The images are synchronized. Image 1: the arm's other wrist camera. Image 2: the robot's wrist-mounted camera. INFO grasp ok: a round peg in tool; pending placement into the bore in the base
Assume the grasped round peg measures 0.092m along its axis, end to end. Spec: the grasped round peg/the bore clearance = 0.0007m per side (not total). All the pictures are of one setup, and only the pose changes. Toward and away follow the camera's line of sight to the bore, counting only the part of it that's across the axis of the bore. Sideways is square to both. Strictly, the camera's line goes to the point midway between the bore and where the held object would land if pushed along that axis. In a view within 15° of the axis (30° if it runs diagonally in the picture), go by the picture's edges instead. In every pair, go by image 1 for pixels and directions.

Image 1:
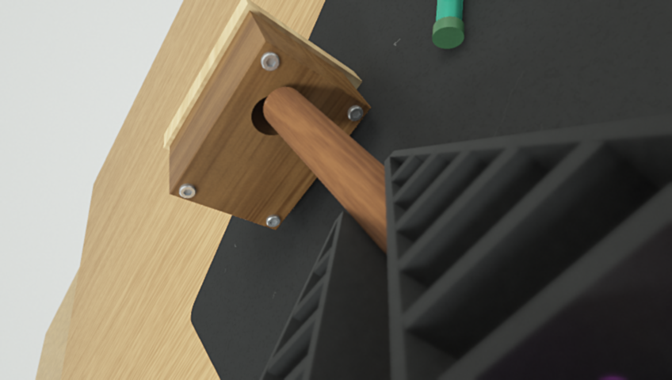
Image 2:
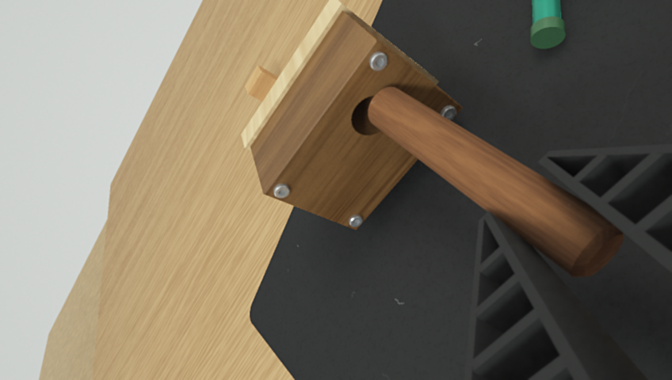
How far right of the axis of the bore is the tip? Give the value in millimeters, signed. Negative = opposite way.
4.6
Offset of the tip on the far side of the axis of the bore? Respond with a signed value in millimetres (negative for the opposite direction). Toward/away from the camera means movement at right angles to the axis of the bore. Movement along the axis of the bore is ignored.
-4.5
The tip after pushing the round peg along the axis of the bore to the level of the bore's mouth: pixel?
x=280, y=102
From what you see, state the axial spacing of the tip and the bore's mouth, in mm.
2.8 mm

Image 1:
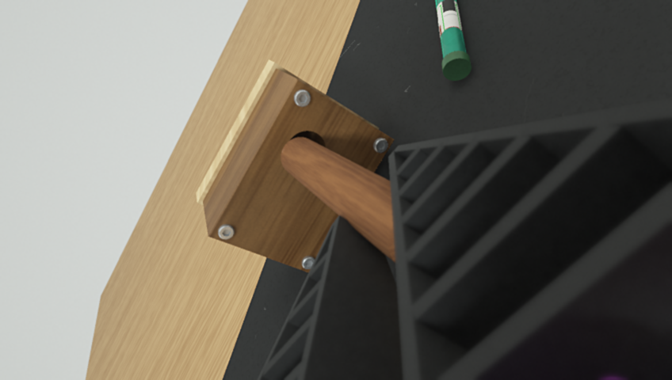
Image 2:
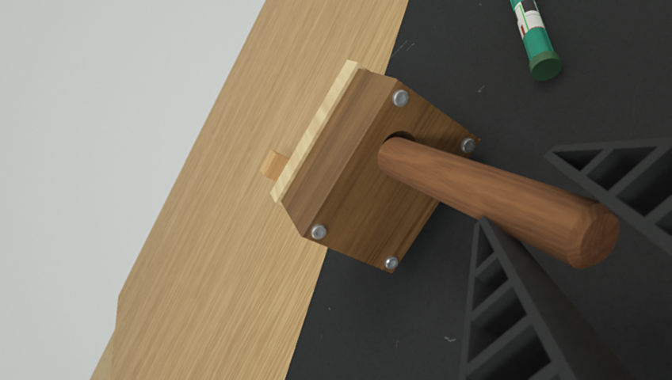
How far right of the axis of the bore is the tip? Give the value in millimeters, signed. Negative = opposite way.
-4.0
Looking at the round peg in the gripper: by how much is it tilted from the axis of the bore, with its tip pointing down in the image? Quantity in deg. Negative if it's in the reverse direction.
5
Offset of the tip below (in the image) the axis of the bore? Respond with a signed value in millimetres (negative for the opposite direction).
1.0
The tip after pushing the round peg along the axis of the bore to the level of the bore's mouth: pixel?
x=297, y=154
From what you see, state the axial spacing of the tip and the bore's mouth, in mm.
2.0 mm

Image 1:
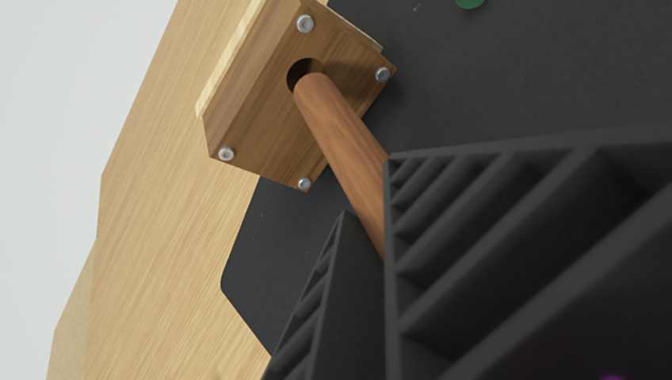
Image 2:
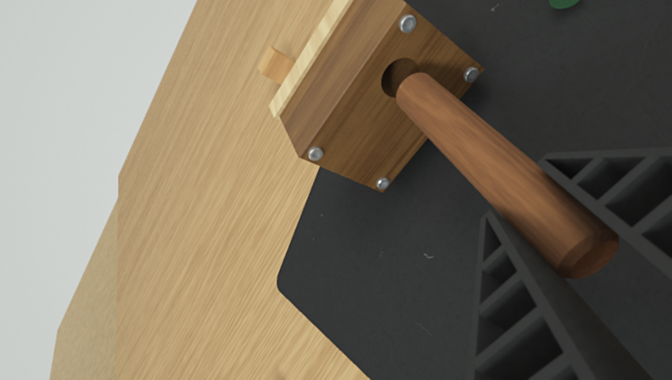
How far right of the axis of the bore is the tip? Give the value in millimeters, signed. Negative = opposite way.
-1.7
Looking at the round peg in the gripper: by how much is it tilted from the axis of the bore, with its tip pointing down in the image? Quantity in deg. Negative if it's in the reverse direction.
0
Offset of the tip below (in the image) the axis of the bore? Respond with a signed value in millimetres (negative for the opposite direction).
-1.4
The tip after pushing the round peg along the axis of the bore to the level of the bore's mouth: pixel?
x=302, y=75
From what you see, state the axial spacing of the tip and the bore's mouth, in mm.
14.7 mm

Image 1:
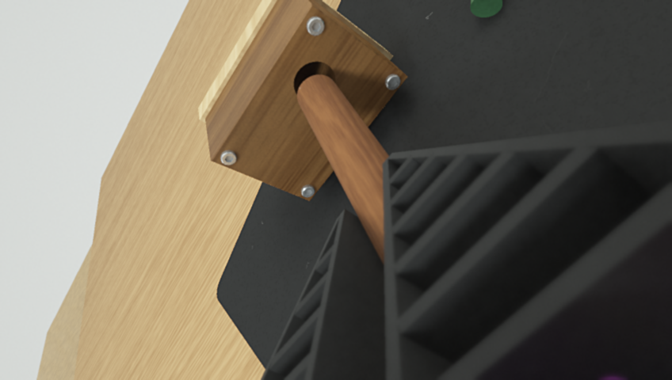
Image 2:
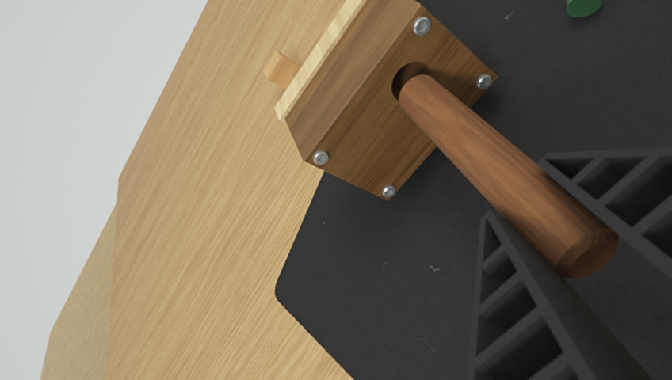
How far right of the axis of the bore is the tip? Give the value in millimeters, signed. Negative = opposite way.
-1.5
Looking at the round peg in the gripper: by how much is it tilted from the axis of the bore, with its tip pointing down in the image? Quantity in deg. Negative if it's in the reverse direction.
0
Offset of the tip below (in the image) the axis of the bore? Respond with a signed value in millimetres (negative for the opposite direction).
0.8
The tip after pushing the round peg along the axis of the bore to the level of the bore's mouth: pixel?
x=311, y=85
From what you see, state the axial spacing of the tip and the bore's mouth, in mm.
7.5 mm

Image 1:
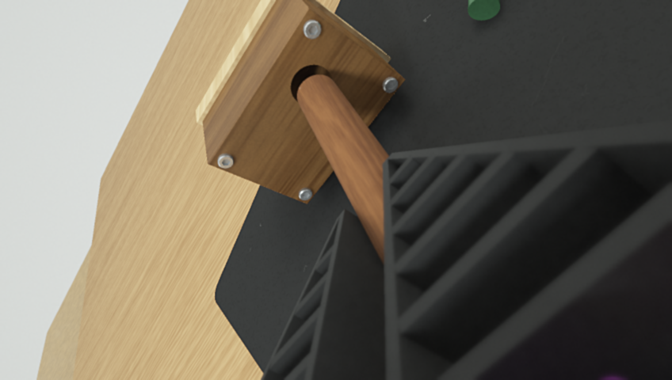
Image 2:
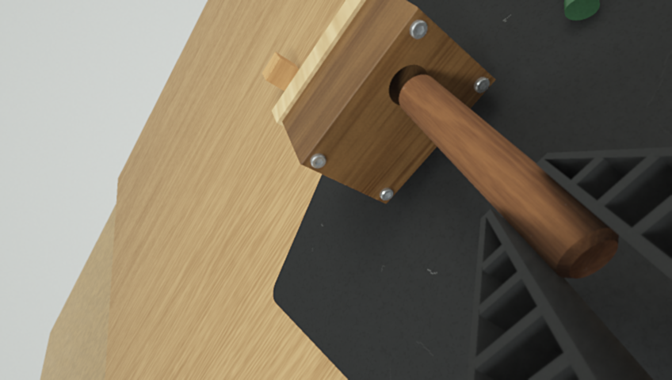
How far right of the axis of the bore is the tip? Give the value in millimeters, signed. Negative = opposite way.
0.0
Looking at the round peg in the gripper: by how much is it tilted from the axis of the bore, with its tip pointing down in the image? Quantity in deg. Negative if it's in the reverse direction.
0
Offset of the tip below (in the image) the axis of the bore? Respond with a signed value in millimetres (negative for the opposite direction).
0.0
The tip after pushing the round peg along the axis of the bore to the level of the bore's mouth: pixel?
x=311, y=85
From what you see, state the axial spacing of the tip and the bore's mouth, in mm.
6.6 mm

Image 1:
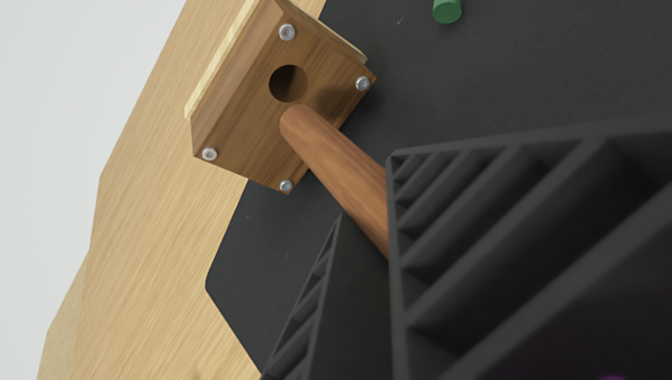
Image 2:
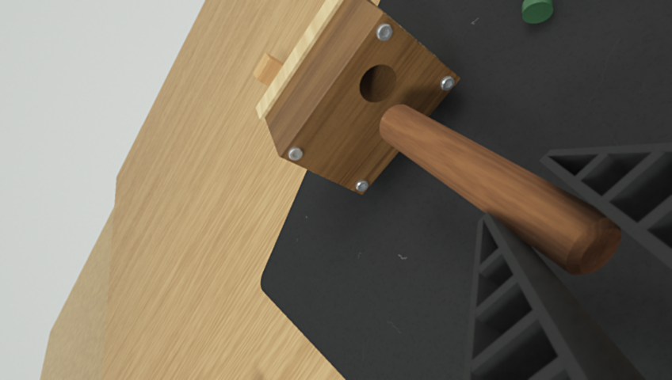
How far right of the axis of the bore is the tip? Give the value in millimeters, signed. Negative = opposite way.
-4.1
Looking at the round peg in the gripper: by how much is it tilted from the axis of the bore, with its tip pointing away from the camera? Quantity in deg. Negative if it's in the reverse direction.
6
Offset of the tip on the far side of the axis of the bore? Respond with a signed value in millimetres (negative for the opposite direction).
5.0
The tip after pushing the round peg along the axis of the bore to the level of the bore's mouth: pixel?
x=285, y=97
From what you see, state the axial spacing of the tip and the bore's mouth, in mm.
24.2 mm
